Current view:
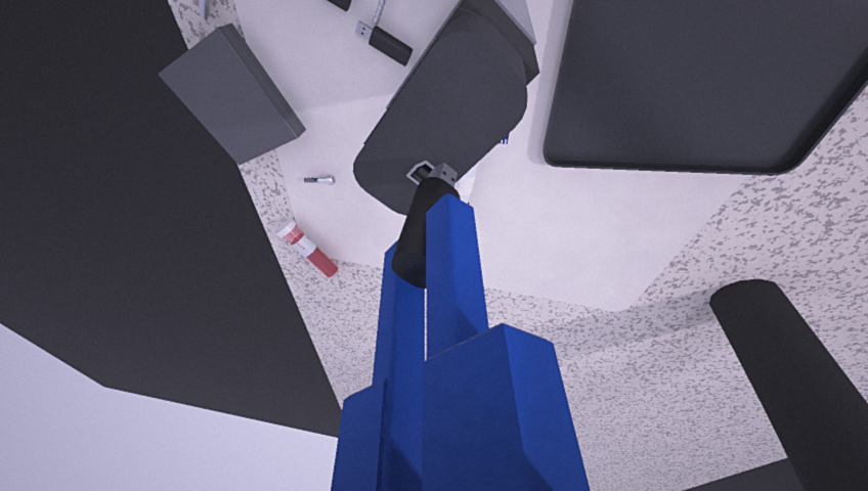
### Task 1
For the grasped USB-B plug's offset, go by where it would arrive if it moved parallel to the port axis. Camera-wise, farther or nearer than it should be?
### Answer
Nearer

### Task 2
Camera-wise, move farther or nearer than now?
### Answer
Farther

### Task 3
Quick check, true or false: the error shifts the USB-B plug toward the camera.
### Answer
True

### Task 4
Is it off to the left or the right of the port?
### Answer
right

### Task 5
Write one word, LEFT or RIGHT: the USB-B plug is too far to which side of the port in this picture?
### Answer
RIGHT
